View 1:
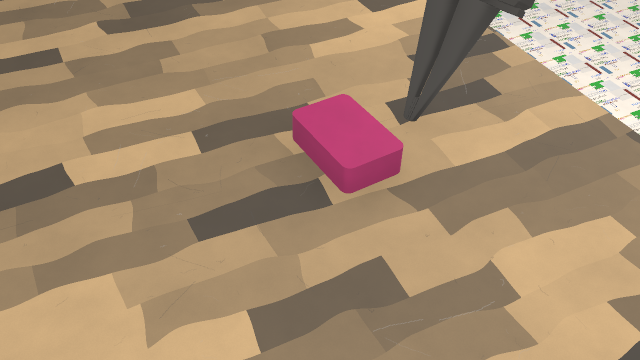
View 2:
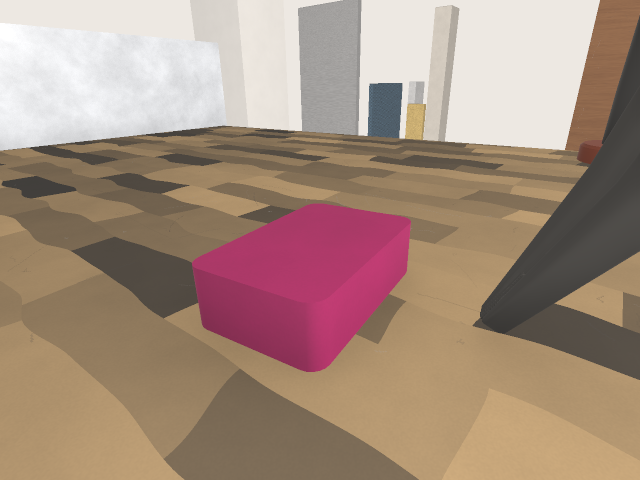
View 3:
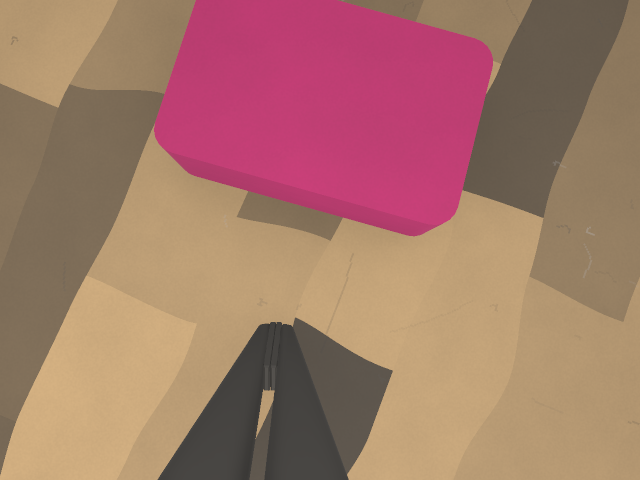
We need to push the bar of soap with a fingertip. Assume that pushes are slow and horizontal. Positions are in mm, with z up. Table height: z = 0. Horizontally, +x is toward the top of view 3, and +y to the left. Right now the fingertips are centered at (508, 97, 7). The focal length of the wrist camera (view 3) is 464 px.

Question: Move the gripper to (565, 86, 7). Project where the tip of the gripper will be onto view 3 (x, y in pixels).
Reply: (311, 163)

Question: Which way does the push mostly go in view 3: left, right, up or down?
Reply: up

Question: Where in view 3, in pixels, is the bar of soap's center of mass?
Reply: (325, 111)

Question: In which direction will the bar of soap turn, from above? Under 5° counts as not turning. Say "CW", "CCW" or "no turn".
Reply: no turn
